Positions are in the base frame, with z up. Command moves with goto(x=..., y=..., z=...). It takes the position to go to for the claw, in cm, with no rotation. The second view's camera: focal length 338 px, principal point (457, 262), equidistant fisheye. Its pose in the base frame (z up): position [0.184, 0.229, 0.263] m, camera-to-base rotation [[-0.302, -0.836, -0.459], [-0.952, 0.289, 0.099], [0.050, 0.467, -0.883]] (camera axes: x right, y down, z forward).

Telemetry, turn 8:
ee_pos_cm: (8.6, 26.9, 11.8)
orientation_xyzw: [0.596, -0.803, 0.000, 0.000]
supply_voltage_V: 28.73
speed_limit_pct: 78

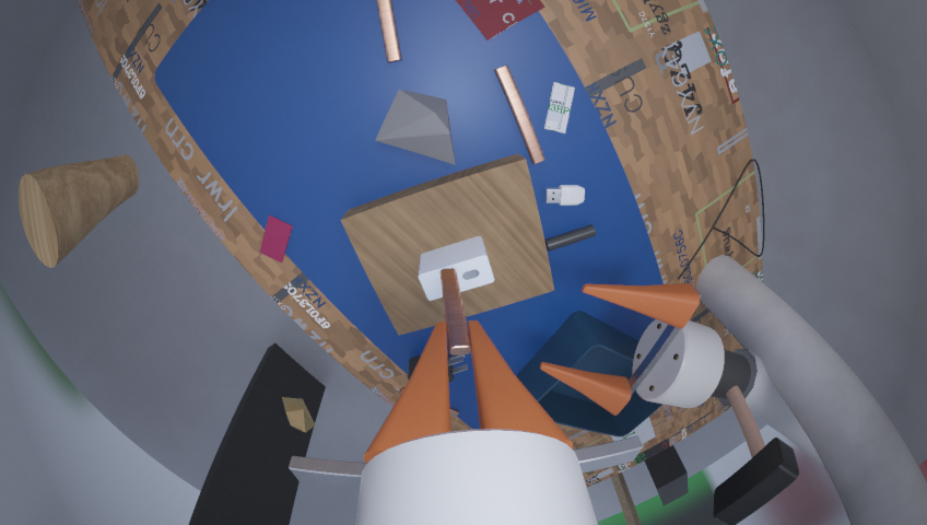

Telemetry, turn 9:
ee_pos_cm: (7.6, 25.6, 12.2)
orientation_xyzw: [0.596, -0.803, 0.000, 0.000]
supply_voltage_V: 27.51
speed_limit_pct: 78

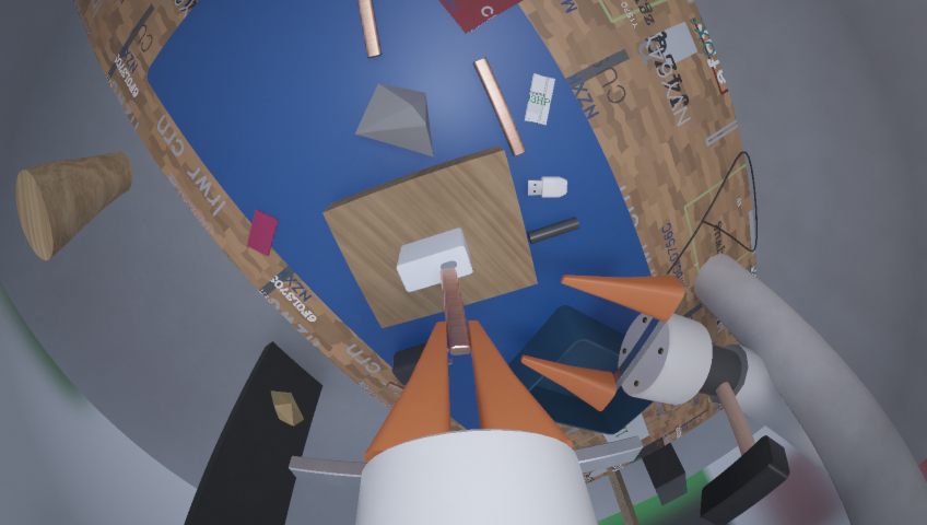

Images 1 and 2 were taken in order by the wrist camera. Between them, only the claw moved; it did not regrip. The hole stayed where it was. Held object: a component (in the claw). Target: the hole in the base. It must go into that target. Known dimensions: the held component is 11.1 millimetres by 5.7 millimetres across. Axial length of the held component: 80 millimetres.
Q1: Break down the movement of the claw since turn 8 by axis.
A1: (-1.0, -1.3, 0.4)

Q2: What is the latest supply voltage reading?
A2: 27.51 V

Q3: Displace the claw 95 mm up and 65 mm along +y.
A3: goto(x=7.6, y=32.1, z=21.7)
